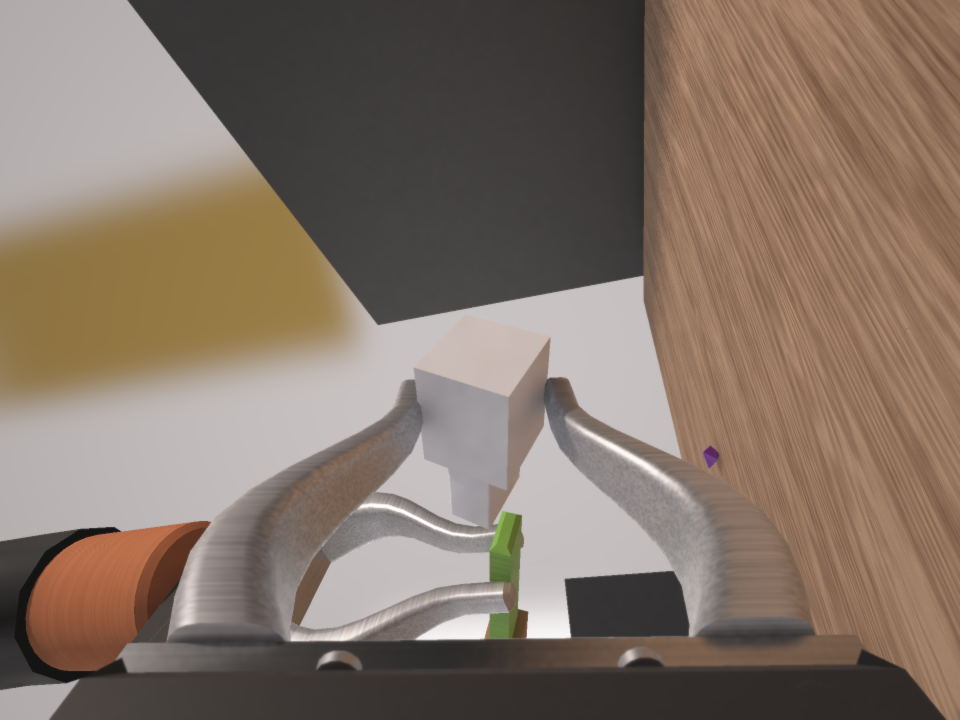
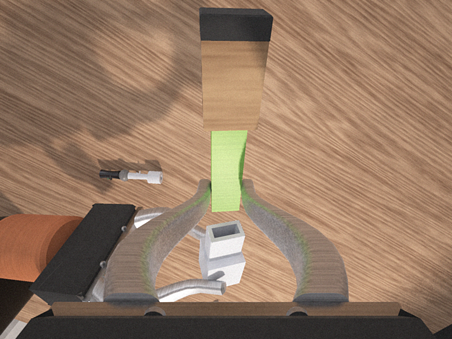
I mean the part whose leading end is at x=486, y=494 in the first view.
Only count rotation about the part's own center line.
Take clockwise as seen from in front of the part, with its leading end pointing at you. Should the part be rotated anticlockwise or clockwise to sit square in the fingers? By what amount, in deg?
27° clockwise
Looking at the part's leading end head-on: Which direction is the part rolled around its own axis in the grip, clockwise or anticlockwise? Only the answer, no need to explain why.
Anticlockwise
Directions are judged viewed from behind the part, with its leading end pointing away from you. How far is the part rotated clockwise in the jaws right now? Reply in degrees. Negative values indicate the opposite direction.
+27
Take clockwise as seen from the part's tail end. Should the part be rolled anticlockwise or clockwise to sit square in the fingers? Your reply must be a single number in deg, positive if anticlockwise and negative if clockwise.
+27
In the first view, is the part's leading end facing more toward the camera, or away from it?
Away
